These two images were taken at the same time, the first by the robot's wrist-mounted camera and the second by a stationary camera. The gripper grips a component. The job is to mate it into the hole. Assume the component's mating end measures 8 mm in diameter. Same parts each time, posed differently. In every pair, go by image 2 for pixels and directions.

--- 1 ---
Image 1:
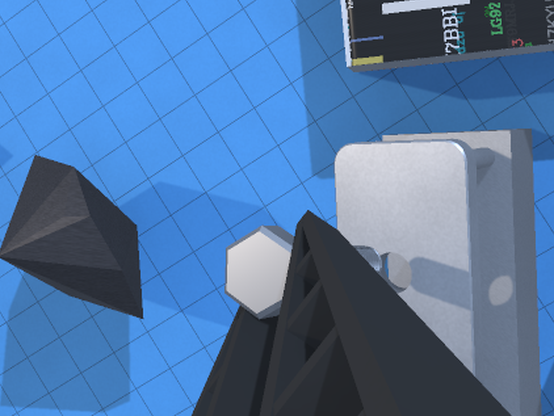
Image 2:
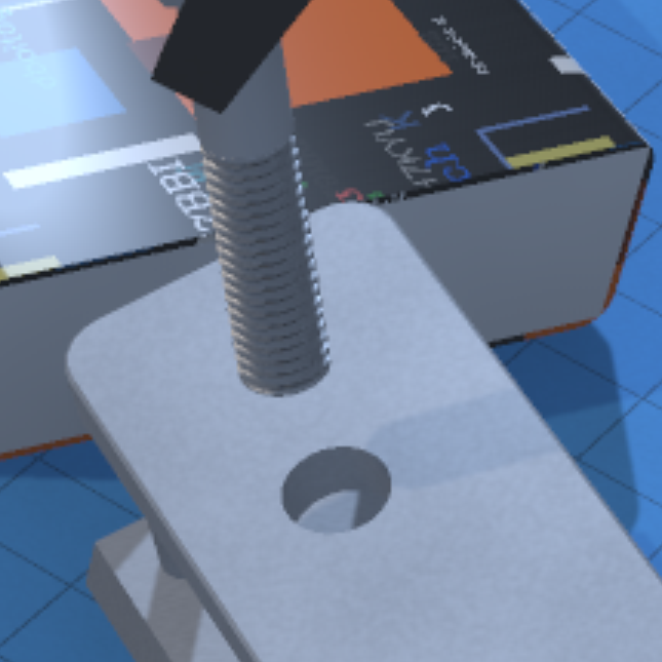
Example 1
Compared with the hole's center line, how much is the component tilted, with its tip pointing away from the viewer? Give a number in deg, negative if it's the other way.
-11
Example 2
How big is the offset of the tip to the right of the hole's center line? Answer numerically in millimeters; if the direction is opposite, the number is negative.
-1.6
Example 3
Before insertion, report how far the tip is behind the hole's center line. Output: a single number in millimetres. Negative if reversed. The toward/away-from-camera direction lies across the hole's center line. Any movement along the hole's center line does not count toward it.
+3.9
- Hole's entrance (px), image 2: (336, 489)
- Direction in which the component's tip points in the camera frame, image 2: [0.22, 0.75, 0.62]

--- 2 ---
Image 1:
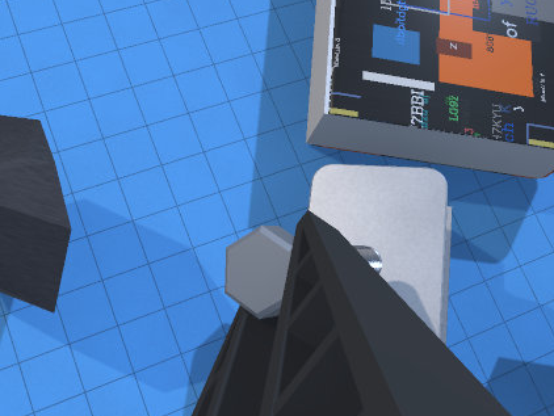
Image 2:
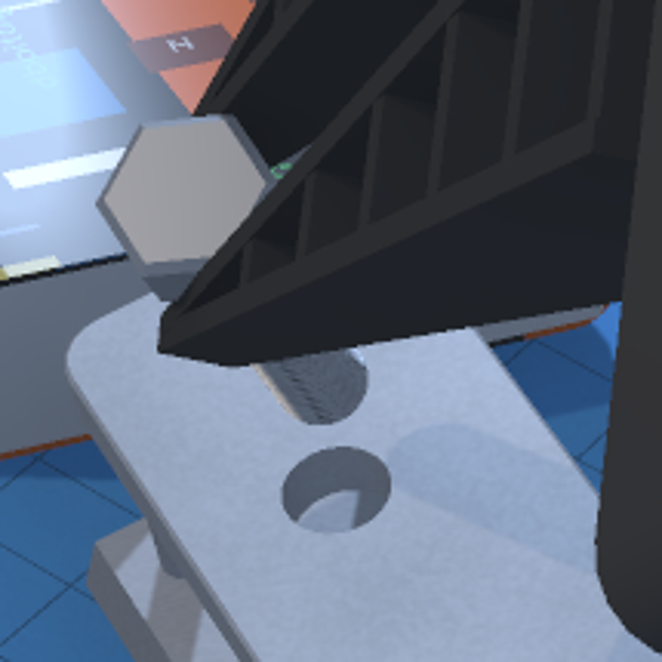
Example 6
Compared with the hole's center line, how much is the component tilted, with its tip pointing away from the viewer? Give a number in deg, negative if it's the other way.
+20
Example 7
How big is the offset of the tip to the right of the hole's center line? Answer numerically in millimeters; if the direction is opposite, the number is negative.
+1.2
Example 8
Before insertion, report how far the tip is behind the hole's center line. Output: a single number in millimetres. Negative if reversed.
+2.8
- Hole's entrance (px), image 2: (336, 489)
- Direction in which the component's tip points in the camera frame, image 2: [0.36, 0.27, 0.89]
